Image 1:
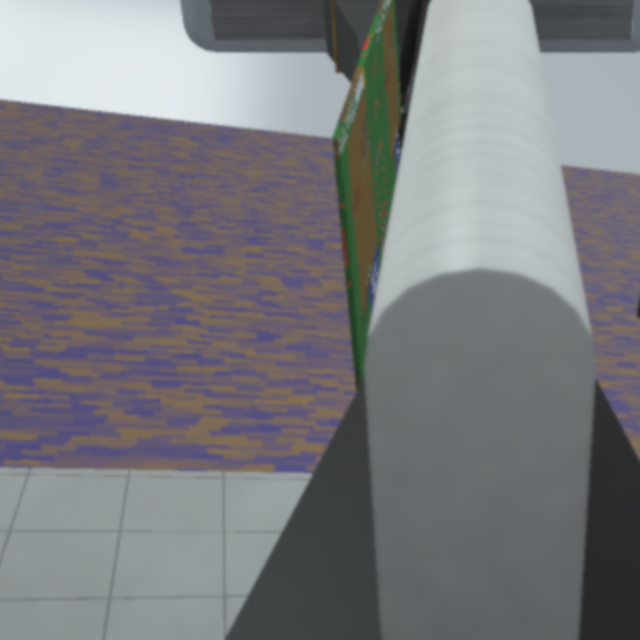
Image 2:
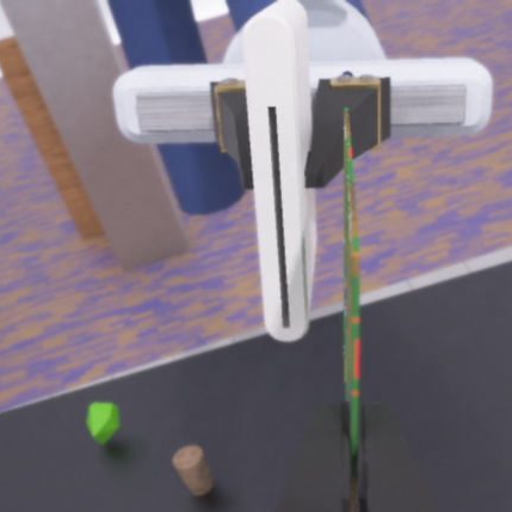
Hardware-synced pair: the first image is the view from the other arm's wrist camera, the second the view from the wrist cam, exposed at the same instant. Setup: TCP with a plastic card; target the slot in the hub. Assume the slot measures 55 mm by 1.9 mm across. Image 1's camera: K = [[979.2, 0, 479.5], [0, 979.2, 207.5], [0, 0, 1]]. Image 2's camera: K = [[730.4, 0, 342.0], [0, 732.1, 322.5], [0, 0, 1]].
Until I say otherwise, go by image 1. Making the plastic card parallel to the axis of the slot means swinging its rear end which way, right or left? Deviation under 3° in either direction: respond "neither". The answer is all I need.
neither
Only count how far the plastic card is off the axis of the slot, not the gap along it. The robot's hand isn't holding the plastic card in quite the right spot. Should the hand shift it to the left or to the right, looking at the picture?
It should shift it to the right.
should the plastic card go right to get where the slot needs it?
yes
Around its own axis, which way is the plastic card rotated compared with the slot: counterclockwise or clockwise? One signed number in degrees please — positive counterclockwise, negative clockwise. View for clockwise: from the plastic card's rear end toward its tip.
-1
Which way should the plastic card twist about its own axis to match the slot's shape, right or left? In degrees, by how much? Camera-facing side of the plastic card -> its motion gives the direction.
1° right
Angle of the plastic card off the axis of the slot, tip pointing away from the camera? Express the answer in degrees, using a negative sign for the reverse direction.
-1
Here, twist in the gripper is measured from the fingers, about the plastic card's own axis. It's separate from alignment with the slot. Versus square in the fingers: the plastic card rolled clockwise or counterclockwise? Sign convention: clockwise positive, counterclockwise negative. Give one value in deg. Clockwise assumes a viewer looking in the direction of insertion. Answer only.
1
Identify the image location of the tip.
[354, 340]
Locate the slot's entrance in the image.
[481, 344]
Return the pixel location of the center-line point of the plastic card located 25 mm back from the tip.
[372, 247]
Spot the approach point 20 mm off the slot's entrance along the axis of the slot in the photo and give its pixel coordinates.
[480, 264]
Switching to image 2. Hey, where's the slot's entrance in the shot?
[279, 225]
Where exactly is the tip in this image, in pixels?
[345, 223]
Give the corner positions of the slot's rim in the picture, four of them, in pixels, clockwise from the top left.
[267, 108], [276, 108], [290, 326], [282, 326]
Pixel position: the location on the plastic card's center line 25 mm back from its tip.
[347, 265]
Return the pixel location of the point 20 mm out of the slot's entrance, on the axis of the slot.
[272, 255]
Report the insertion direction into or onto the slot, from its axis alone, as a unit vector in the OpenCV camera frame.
[0.00, -0.45, 0.90]
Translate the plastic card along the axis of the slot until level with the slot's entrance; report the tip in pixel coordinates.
[345, 223]
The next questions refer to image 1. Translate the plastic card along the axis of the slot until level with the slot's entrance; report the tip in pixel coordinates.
[354, 343]
